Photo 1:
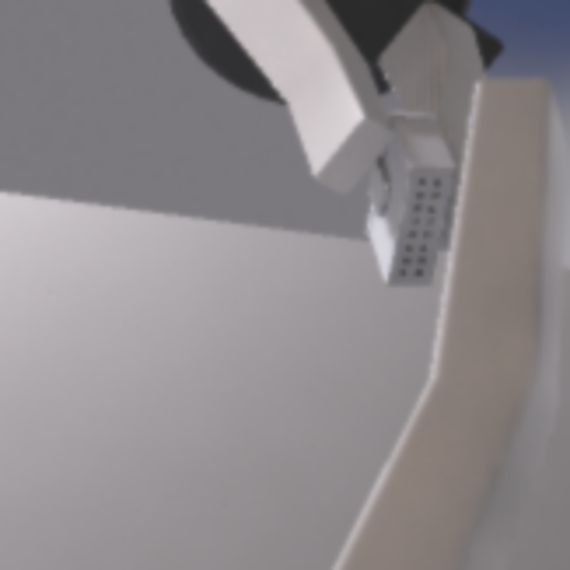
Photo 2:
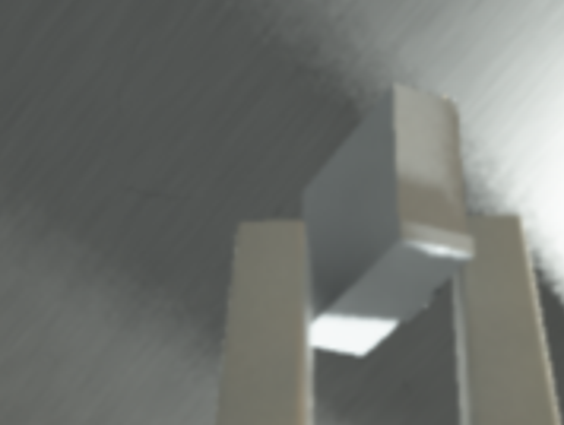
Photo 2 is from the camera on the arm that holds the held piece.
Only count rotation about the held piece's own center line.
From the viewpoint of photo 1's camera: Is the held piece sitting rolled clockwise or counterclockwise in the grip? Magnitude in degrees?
Counterclockwise, 27.6 deg

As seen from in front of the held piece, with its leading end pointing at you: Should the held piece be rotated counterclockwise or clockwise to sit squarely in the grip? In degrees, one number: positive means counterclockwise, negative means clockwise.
-27.6

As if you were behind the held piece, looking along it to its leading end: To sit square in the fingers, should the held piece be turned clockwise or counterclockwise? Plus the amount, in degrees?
Counterclockwise, 27.6 deg
